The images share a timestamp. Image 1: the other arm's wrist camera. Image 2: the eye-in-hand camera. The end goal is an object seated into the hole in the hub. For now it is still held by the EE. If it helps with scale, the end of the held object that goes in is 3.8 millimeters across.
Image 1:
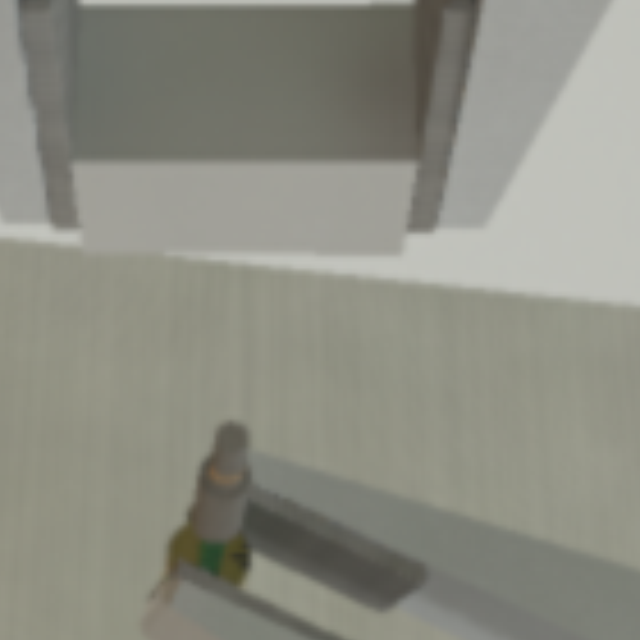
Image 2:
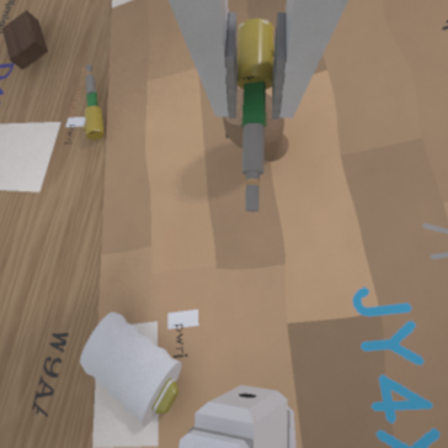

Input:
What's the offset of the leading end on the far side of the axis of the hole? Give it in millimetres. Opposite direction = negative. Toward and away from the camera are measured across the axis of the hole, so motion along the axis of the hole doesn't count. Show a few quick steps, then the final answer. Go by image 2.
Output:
Image 2: leading end at (252,210), hole at (247,395)
Image 1: leading end at (232,436), hole at (233,197)
Let g be the gap along the axis, d the offset away from image 2's camera, and s the offset to the right in image 2
s ≈ 0.0 mm
In image 2 it looks 47.1 mm out along the axis: 0.97 g + 0.22 d = 47.1
In image 1 it looks 0.1 mm across the axis (right is positive): -0.93 d - 0.36 s = 0.1
Solving: g = 48.6 mm, d = -0.1 mm
So: -0.1
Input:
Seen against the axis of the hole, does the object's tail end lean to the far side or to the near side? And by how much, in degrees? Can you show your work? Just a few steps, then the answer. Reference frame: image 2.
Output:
If it were straight, the object would be seen about 96° from end-on
It's seen about 101° from end-on
Its tail end leans 101 - 96 = 5° to the far side, so its leading end points to the near side
So: 5° to the far side
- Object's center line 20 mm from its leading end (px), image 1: (219,503)
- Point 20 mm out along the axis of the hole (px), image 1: (232,310)
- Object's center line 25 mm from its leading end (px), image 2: (253,127)
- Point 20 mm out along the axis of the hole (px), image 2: (249,315)
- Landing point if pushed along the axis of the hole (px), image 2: (247,395)
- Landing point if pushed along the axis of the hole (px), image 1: (234,197)
